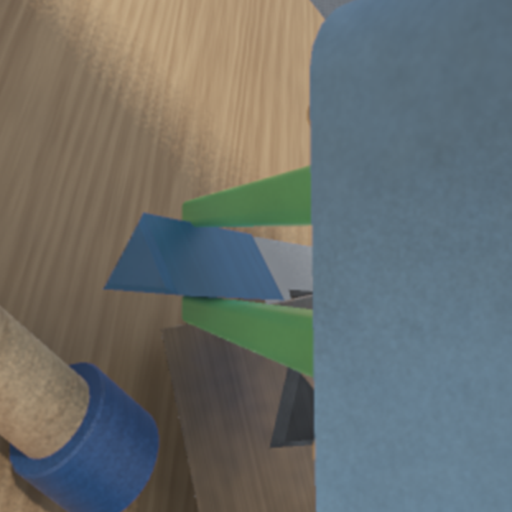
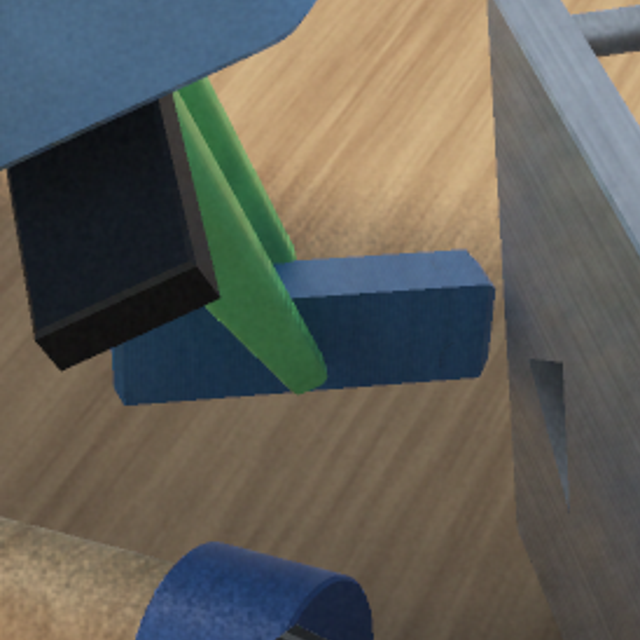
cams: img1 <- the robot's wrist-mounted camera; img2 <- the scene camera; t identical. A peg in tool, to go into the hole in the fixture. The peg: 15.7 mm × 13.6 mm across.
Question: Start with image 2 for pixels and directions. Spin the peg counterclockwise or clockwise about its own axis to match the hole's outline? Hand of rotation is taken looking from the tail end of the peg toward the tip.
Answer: Counterclockwise
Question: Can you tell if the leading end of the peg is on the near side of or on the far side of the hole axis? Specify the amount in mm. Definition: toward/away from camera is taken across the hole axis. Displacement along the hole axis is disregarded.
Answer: 26.4 mm to the far side
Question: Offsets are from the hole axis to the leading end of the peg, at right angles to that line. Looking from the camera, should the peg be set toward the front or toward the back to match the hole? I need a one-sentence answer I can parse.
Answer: It should be set toward the front.
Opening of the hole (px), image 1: (304, 415)
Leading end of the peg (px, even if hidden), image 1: (252, 276)
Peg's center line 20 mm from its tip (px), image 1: (206, 271)
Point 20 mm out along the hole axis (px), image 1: (253, 434)
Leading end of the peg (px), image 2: (487, 303)
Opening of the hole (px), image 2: (553, 411)
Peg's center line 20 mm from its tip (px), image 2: (316, 315)
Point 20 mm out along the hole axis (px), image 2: (370, 445)
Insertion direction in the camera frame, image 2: [0.95, -0.15, 0.26]
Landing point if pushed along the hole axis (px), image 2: (492, 302)
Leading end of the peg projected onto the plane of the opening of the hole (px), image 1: (254, 276)
